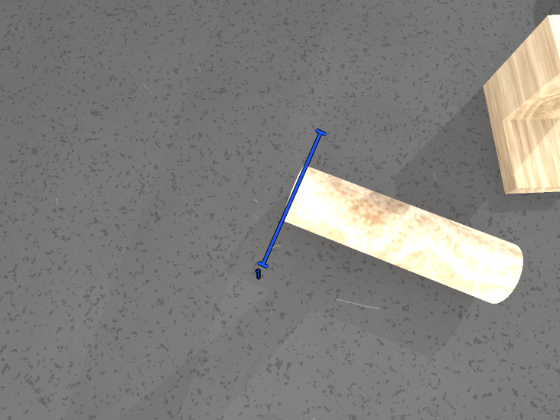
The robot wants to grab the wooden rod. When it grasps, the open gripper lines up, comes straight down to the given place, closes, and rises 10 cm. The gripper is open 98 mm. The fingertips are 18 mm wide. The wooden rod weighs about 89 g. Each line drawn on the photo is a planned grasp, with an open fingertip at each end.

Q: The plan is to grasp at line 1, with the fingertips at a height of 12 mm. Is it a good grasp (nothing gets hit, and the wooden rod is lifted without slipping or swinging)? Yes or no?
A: Yes
